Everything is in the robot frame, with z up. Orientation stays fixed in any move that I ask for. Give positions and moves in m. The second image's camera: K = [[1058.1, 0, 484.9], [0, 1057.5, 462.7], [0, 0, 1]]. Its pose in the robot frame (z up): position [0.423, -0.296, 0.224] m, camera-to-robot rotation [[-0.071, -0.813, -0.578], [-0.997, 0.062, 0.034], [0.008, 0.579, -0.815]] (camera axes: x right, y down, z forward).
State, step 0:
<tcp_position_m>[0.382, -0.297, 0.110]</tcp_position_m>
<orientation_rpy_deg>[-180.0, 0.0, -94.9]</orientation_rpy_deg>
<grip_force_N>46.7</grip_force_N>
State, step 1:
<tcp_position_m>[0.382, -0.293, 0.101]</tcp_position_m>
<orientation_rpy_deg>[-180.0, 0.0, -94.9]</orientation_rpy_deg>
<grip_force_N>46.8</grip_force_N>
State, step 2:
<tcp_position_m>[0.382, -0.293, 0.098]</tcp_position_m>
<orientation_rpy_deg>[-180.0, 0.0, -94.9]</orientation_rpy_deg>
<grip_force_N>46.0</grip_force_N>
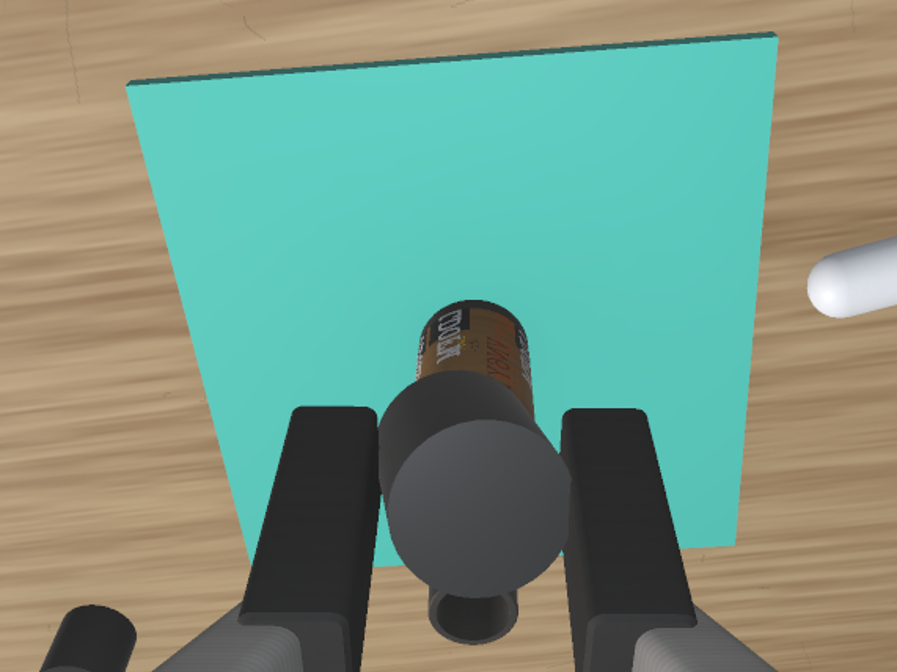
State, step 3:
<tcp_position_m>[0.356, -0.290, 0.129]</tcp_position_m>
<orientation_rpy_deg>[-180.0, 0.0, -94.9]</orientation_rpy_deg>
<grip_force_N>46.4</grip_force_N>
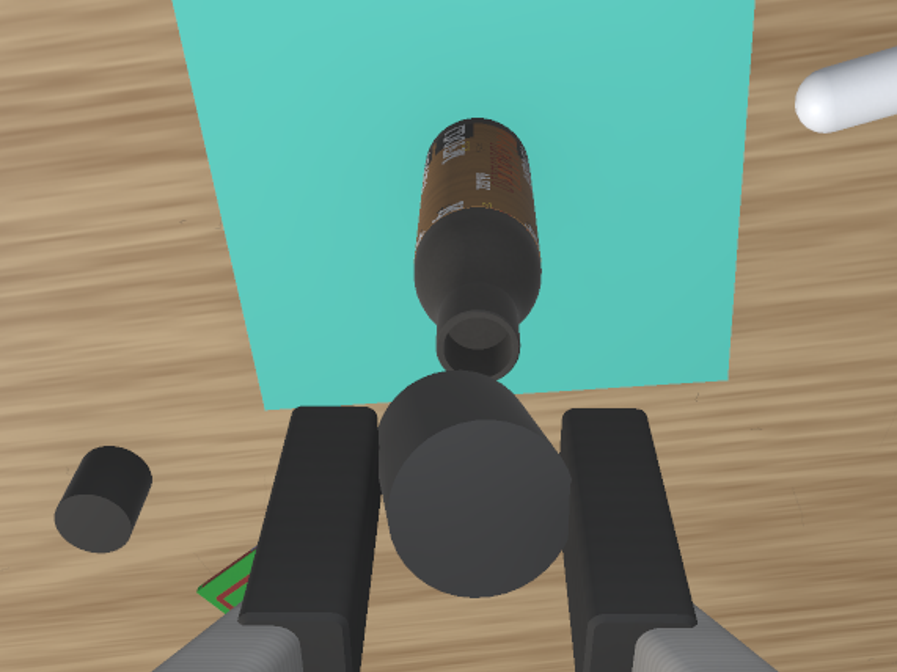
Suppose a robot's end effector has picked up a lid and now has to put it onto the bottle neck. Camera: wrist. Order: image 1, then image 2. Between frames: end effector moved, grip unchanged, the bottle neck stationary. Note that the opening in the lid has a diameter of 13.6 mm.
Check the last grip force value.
46.4 N
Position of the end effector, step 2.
[0.382, -0.293, 0.098]
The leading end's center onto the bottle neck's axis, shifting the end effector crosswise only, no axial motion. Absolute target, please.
[0.345, -0.292, 0.129]
